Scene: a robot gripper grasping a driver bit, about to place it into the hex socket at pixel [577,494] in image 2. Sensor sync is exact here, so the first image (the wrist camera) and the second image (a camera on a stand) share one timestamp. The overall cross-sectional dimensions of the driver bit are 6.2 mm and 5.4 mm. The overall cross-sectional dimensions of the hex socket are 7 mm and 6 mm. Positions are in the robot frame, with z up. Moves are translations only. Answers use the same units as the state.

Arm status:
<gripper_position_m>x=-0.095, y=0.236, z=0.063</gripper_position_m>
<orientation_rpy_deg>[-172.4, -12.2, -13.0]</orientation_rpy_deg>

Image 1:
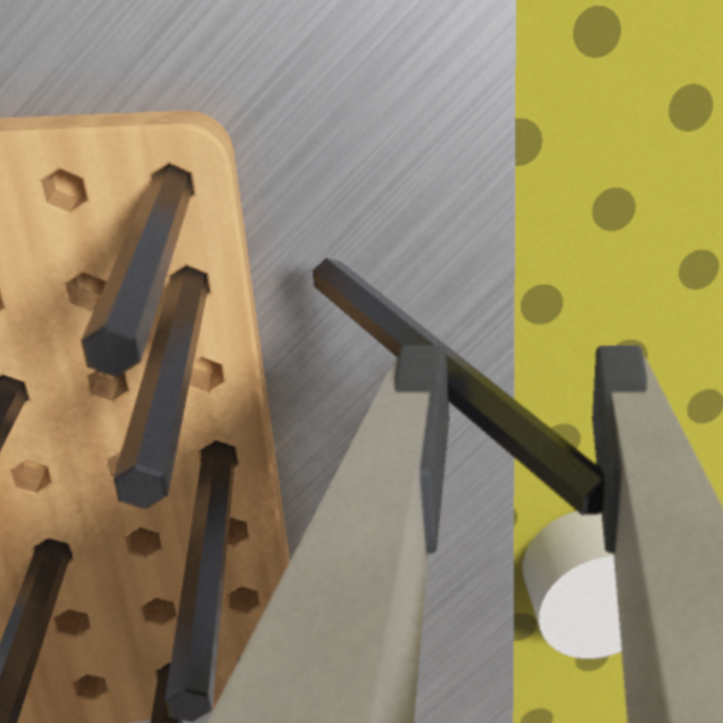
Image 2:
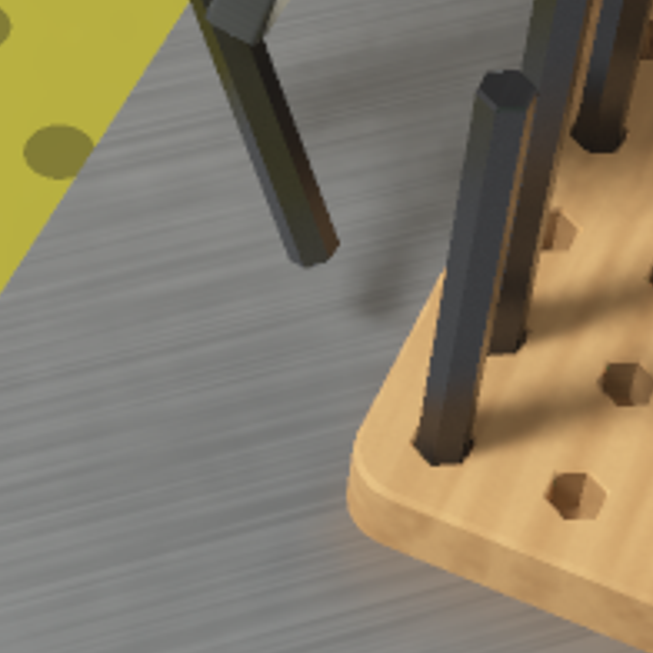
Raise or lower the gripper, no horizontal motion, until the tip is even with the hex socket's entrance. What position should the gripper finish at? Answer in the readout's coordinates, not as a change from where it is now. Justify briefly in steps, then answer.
Now at x=-0.095, y=0.236, z=0.063
Move by x=0.000, y=0.000, z=-0.004
x: -0.095 + 0.000 = -0.095
y: 0.236 + 0.000 = 0.236
z: 0.063 - 0.004 = 0.059
Answer: x=-0.095, y=0.236, z=0.059

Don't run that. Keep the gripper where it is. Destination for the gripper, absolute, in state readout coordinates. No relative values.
x=-0.095, y=0.236, z=0.063
